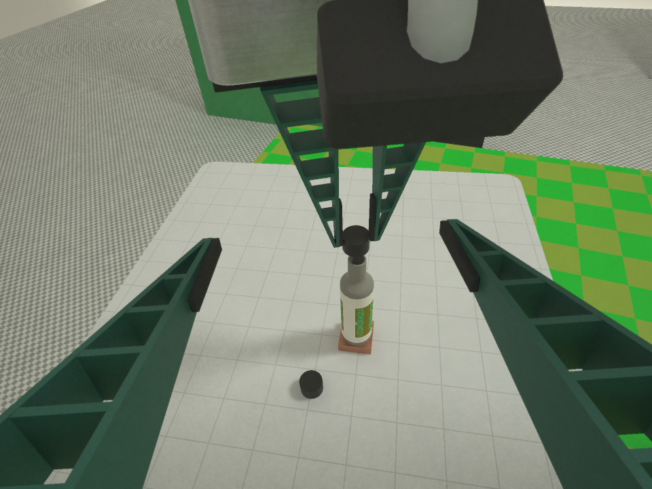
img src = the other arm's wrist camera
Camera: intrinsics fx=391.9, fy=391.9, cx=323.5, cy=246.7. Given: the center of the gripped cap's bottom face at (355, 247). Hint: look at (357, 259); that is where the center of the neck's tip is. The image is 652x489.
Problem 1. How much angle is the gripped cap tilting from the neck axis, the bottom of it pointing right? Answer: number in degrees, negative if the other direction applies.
-1
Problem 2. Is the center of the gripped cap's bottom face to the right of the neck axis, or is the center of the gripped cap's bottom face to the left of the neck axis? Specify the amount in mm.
left, 0.9 mm
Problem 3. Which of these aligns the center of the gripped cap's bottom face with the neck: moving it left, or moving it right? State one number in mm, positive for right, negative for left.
0.9
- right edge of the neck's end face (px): (366, 259)
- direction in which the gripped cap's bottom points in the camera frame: [0.04, 0.68, 0.73]
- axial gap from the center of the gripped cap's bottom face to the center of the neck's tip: 11.5 mm
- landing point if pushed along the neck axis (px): (355, 259)
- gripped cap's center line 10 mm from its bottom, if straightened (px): (355, 235)
